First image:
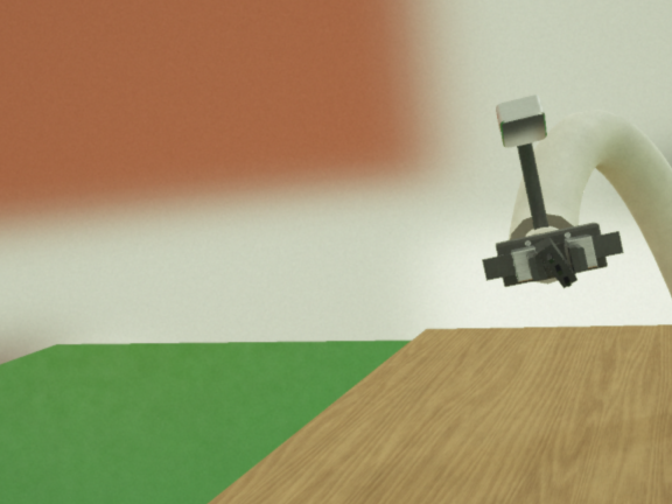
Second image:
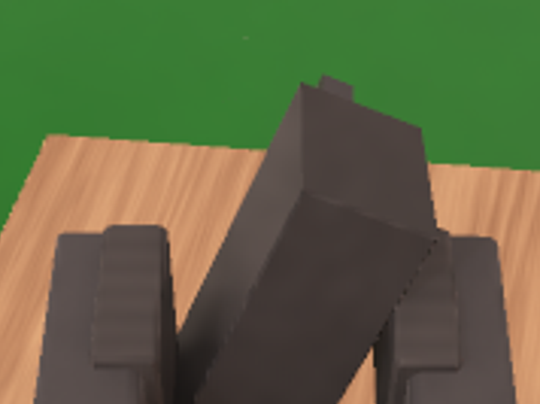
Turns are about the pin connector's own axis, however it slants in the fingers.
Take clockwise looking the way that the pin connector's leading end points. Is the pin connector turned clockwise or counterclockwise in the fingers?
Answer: clockwise
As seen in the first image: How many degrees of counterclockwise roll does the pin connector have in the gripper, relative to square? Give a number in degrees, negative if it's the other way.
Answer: +23
